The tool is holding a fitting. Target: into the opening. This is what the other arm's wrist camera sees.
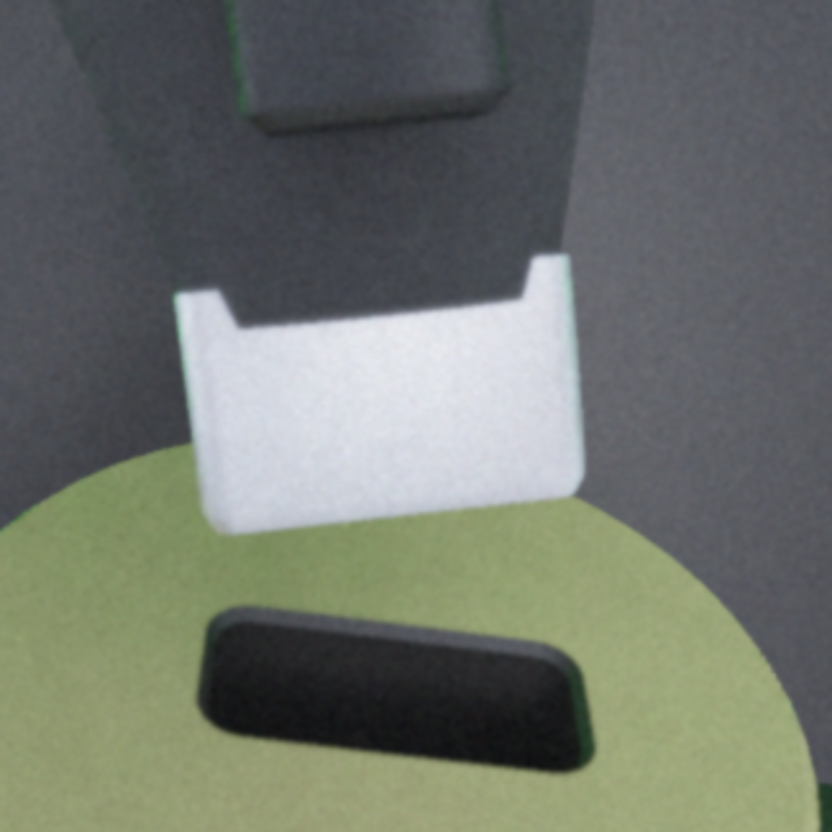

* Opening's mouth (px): (399, 686)
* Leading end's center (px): (391, 497)
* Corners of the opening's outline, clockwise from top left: (220, 608), (569, 651), (589, 769), (204, 724)
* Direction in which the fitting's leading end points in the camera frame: [0.13, 0.94, 0.31]
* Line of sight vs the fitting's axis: 77 deg
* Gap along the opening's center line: 1.5 cm
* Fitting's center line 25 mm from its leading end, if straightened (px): (447, 200)
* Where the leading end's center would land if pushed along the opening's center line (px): (360, 645)
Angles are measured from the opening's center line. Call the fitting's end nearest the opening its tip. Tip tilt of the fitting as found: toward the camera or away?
As found, the tip is tilted 19° toward the camera.
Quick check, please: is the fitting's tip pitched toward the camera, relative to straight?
Yes
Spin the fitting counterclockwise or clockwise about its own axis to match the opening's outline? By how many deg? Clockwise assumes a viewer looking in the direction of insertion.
Clockwise, 5 deg
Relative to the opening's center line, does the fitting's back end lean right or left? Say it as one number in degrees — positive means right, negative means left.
-17
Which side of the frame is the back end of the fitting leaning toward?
Left
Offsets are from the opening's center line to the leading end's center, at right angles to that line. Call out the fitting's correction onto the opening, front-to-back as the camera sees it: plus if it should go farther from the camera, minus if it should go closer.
-4 mm
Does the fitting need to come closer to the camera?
Yes.
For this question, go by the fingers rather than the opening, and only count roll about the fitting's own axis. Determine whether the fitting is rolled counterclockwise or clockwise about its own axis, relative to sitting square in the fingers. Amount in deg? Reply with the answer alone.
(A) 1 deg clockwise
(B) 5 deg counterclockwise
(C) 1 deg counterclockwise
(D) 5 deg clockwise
B
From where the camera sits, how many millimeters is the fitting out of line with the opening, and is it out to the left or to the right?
4 mm, to the left
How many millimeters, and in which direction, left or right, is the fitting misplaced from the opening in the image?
4 mm, left
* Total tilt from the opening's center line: 25 deg
